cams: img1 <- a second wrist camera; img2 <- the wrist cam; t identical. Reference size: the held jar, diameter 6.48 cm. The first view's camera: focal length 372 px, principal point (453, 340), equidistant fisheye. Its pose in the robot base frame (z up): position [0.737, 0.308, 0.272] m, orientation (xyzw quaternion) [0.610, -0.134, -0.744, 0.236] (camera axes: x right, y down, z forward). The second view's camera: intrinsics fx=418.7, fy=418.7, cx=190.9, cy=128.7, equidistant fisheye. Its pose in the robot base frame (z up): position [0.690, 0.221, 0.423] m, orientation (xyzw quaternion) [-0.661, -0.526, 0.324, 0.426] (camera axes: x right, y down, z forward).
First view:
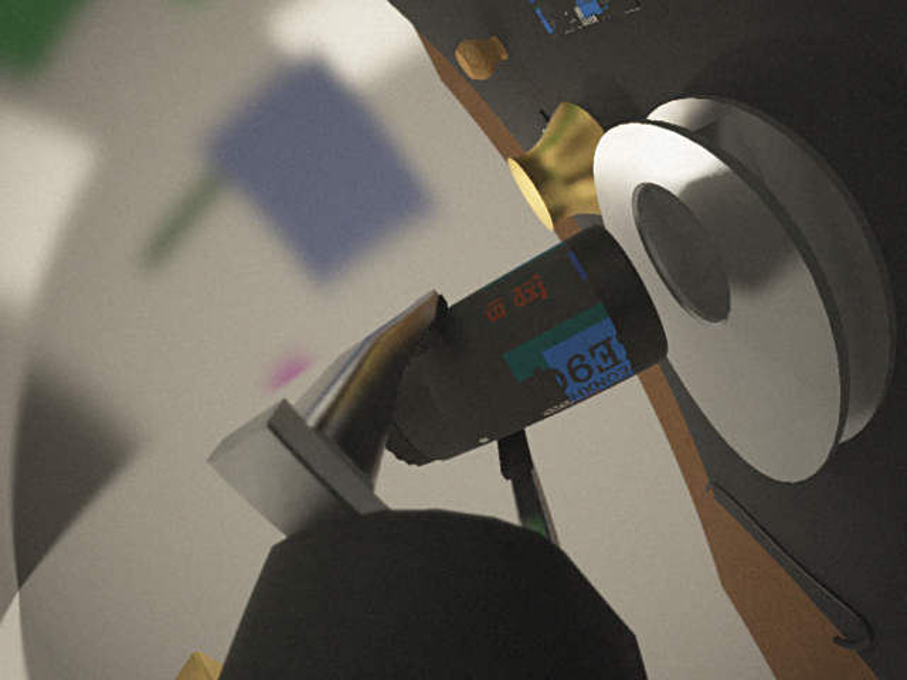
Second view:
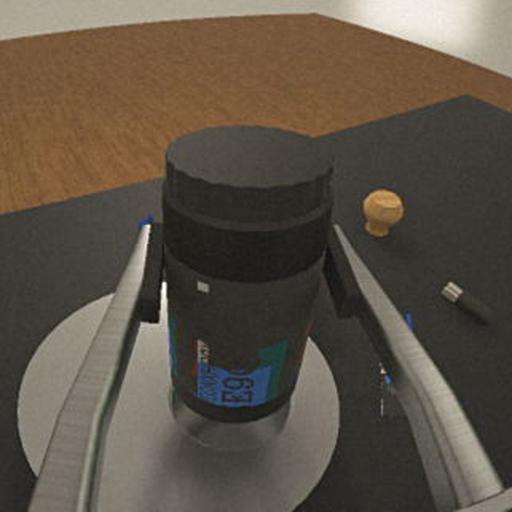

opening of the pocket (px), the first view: (677, 257)
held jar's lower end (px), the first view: (633, 289)
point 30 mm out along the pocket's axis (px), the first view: (623, 289)
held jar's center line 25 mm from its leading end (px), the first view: (583, 316)
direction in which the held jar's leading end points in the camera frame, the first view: [0.82, -0.46, -0.34]
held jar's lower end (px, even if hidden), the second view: (234, 374)
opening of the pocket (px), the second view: (232, 395)
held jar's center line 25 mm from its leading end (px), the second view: (237, 343)
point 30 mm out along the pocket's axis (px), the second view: (237, 368)
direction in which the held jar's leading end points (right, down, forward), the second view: [0.01, 0.95, 0.31]
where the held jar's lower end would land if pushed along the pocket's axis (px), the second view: (229, 397)
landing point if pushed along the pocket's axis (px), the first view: (680, 260)

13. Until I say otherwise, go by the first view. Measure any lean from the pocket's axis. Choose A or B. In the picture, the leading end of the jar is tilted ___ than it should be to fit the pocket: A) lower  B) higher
A

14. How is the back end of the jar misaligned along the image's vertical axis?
Tilted up

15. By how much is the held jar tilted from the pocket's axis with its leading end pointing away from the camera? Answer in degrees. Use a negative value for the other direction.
-7

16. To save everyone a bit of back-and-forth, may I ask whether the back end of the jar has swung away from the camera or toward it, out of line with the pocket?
Away

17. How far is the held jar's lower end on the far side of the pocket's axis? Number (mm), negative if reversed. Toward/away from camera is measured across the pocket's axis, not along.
-0.7

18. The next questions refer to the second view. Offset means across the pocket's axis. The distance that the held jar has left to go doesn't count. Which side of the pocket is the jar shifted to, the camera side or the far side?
The camera side, 1.8 mm.

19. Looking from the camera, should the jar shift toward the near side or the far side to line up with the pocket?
Far side
